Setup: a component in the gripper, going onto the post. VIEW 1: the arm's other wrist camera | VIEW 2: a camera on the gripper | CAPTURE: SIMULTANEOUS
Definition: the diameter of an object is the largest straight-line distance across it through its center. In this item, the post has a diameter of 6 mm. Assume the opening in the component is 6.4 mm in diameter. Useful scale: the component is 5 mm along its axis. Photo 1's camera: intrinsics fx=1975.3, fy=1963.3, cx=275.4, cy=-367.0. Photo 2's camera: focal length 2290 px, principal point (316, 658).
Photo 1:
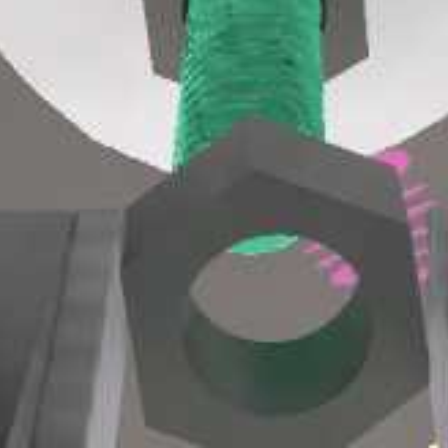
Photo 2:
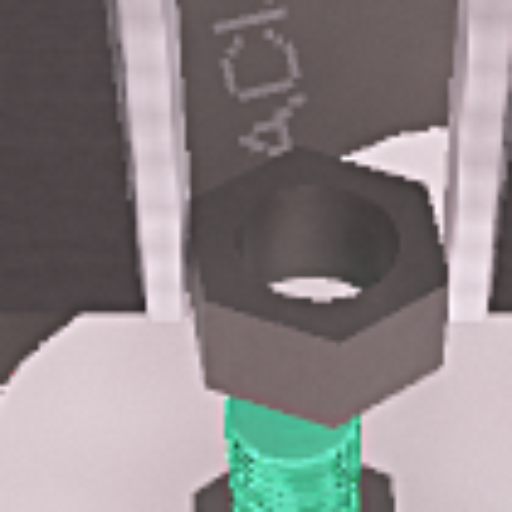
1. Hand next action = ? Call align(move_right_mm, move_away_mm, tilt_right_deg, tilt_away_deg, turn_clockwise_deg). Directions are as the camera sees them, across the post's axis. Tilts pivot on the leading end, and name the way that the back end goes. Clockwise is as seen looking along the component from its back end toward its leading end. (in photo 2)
align(-0.9, -0.7, -3, -13, 0)
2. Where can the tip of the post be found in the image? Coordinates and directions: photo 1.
(248, 193)
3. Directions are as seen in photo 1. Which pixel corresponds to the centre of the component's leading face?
(271, 257)
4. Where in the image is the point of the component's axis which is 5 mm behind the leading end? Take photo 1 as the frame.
(277, 325)
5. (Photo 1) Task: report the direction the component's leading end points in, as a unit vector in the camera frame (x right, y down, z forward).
[-0.04, -0.13, 0.99]
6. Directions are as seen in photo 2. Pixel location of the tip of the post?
(292, 403)
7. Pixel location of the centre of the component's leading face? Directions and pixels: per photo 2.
(313, 333)
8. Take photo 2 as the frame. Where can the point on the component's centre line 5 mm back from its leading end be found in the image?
(318, 242)
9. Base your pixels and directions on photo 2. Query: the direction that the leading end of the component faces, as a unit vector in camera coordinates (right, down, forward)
[-0.04, 0.59, 0.81]
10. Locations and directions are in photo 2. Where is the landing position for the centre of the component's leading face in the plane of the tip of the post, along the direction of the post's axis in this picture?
(314, 389)
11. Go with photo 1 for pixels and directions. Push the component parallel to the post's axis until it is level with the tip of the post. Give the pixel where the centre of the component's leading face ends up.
(273, 178)
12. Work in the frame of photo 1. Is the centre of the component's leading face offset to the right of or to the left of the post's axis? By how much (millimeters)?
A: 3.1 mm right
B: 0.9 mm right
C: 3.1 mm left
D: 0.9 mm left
B
